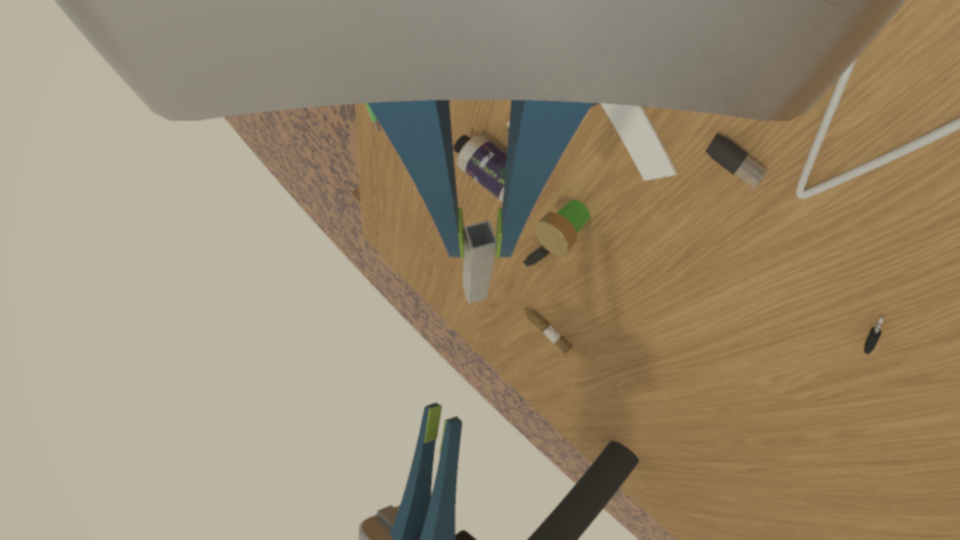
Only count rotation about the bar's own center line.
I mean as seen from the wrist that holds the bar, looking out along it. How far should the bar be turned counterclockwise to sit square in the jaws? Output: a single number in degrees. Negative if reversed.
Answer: -17

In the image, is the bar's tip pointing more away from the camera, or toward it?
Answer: away
